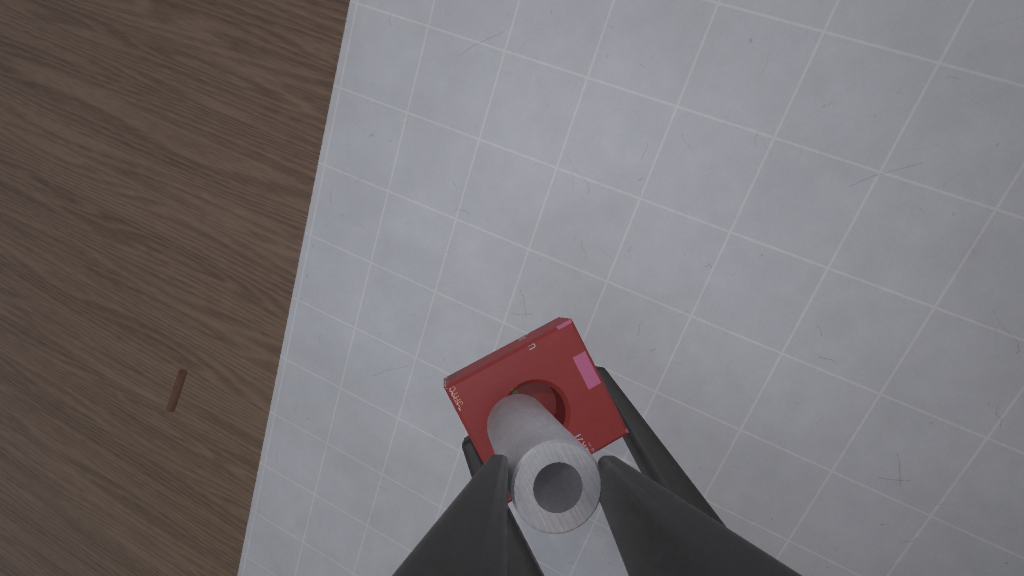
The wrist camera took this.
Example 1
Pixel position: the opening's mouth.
(536, 414)
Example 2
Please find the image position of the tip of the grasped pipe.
(518, 425)
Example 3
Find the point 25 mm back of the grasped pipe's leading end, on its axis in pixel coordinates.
(527, 439)
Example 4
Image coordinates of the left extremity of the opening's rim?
(505, 415)
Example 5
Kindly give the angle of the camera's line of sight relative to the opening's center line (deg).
15.7
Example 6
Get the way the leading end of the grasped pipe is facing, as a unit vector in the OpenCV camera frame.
[-0.15, 0.03, 0.99]
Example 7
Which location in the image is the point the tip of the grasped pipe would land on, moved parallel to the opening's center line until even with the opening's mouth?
(515, 420)
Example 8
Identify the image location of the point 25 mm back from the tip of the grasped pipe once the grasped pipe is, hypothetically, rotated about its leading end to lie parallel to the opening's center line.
(527, 439)
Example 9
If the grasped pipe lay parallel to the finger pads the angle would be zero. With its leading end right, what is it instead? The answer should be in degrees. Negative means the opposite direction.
-7.5
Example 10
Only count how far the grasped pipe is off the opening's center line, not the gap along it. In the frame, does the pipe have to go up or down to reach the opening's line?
It has to go up in the frame.
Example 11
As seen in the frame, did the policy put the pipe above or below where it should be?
Below
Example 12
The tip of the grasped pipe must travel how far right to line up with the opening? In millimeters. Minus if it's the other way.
+10
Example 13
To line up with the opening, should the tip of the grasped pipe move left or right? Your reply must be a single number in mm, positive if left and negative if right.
-10
